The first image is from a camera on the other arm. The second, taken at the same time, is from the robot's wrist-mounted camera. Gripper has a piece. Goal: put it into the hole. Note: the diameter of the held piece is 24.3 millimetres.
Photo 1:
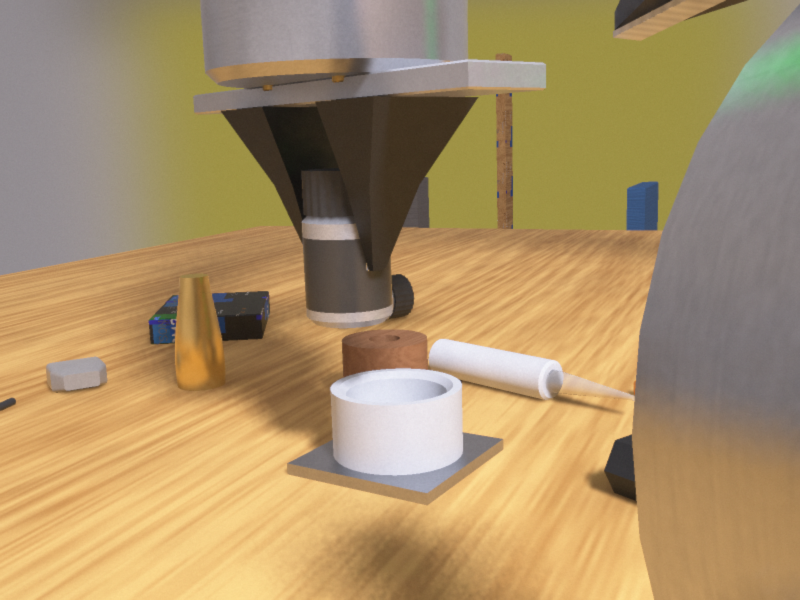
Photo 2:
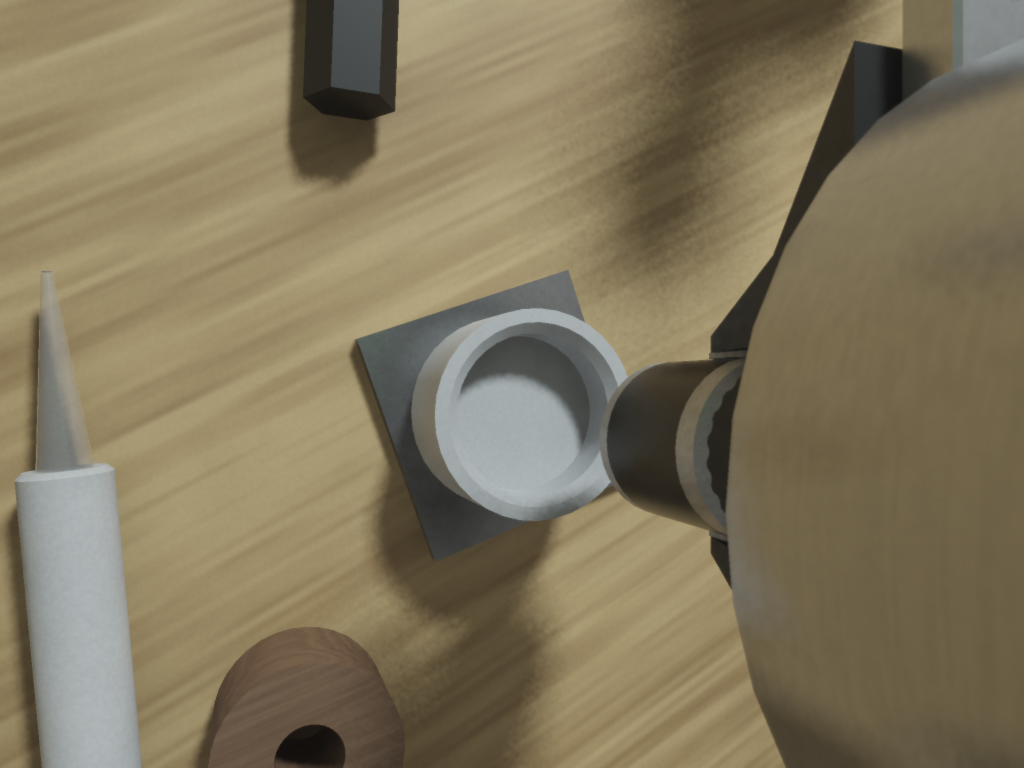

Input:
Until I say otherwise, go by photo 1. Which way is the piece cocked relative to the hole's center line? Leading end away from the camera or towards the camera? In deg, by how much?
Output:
0°

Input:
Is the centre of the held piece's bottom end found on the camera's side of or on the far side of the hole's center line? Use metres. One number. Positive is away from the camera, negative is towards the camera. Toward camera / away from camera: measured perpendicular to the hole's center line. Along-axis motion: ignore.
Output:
-0.0054

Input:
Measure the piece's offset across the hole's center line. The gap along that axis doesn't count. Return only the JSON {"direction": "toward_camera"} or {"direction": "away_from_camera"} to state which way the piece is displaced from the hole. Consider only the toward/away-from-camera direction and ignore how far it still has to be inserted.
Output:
{"direction": "toward_camera"}

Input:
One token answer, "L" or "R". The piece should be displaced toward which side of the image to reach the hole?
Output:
R

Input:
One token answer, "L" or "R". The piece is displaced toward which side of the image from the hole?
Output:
L

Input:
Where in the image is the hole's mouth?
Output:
x=396, y=385

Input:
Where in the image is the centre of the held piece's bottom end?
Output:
x=350, y=320

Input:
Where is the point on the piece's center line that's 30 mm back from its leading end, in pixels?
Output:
x=345, y=214

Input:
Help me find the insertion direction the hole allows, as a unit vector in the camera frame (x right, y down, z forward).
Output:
[0.03, 0.98, 0.18]

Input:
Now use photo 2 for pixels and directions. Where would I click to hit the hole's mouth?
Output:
x=538, y=414

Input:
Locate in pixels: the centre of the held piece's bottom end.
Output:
x=662, y=437

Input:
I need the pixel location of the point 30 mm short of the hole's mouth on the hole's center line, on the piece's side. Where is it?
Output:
x=611, y=421

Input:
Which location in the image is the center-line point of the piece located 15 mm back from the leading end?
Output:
x=714, y=443

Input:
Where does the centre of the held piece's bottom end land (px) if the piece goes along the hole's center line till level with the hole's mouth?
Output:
x=605, y=431

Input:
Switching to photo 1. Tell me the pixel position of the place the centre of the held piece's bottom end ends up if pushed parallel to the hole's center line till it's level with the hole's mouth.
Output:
x=353, y=392
